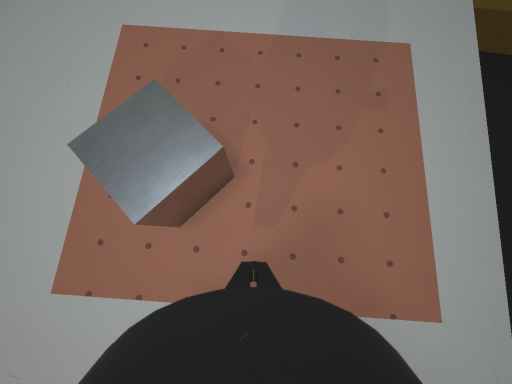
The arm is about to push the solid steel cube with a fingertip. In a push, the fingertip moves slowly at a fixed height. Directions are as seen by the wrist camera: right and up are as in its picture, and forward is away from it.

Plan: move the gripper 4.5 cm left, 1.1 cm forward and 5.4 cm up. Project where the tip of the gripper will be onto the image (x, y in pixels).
(195, 188)

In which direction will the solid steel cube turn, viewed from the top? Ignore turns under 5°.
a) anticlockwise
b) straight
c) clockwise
b
